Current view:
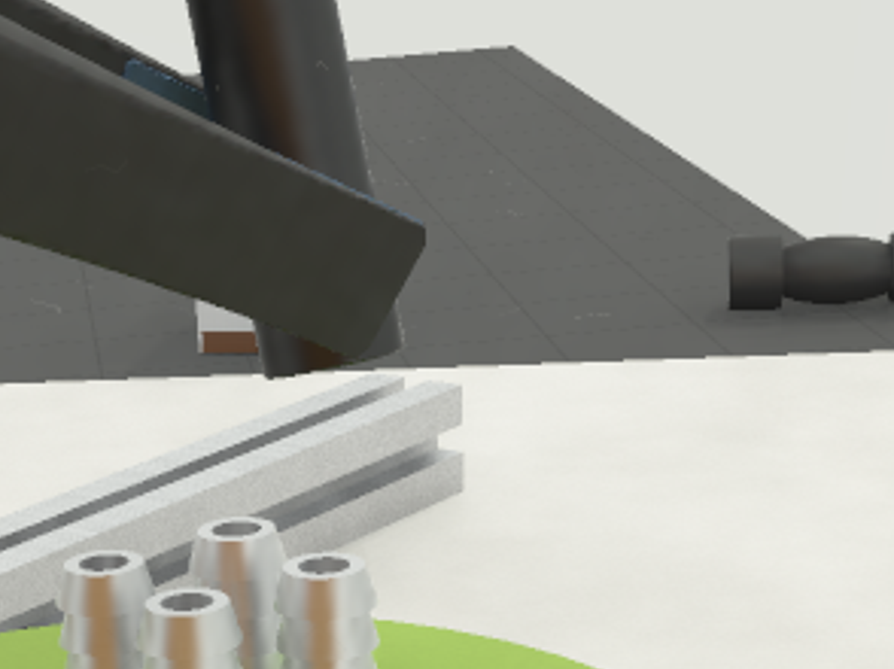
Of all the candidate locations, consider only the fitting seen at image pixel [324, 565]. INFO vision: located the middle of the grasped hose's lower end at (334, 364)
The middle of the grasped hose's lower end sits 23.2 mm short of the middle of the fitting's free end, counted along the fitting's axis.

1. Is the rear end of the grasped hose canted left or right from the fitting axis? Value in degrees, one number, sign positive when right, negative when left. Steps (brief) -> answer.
Lower end at (334, 364)
30 mm back along its center line: (284, 119)
If it were straight, that would be at (324, 116)
The difference has a component of 39.8 px left
At about 8.45 px/mm, that's 39.8 / 8.45 = 4.7 mm
Its rear end leans asin(4.7 / 30) = 9° that way, so its lower end points right
Answer: -9
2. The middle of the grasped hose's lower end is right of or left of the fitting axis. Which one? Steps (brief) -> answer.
Lower end at (334, 364), fitting at (324, 565)
Gap along the axis ≈ 23.2 mm
Pushed straight on, it lands at (342, 544)
Its miss has a component of 19.1 px right
Scale that way ≈ 8.12 px/mm
Offset = 19.1 / 8.12 = 2.4 mm
Answer: Right
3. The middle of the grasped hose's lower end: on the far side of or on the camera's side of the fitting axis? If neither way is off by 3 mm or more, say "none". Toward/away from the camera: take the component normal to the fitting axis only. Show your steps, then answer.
Lower end at (334, 364), fitting at (324, 565)
Gap along the axis ≈ 23.2 mm
Pushed straight on, it lands at (342, 544)
Its miss has a component of 20.1 px away from the camera
Scale that way ≈ 2.55 px/mm
Offset = 20.1 / 2.55 = 7.9 mm
Answer: Far side
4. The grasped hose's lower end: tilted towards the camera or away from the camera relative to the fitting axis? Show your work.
If it were straight, the grasped hose would be seen about 76° from end-on
It's seen about 87° from end-on
Its rear end leans 87 - 76 = 11° away from the camera, so its lower end points towards the camera
Answer: Towards
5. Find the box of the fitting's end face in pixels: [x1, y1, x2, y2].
[282, 552, 365, 578]
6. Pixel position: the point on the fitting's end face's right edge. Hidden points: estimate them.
(365, 563)
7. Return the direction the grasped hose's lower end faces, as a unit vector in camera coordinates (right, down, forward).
[0.22, 0.96, 0.16]
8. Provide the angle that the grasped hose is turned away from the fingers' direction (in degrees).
56
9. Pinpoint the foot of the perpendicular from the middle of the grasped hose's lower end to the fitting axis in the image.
(315, 381)
